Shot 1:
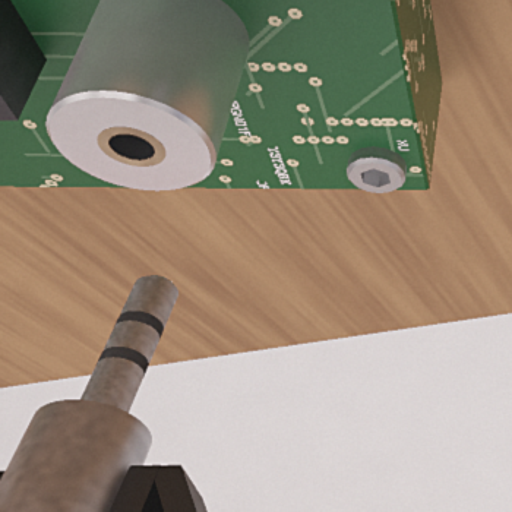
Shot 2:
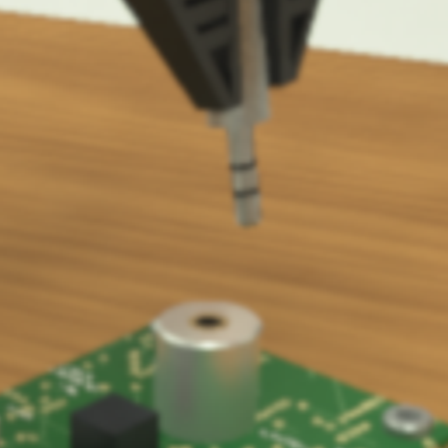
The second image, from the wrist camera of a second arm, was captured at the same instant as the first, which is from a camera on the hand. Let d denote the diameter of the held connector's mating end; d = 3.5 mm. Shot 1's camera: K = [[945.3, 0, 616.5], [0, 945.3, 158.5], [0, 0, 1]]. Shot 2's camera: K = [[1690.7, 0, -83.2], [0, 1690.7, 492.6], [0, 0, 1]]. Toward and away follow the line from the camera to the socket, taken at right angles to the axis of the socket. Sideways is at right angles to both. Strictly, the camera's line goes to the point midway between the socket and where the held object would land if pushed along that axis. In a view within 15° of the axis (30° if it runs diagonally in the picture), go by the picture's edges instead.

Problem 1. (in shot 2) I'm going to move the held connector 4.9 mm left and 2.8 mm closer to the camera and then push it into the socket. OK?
Not yet. Tilt the held connector's rear end 8° right and 6° closer to the camera, pivoting on its tip. Then make that move, and slide it straight in.
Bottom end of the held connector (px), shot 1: [158, 284]
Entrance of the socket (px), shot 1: [132, 146]
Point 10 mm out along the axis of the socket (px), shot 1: [97, 239]
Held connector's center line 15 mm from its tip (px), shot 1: [87, 443]
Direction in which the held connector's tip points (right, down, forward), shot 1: [-0.02, -0.67, 0.74]
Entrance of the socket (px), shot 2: [208, 322]
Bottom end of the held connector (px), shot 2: [249, 224]
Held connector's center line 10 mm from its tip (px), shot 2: [241, 150]
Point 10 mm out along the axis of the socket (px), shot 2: [211, 254]
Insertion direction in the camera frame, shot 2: [0.06, 0.85, 0.52]
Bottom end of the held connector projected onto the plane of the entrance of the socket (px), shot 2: [245, 314]
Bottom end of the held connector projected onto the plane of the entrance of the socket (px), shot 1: [197, 160]
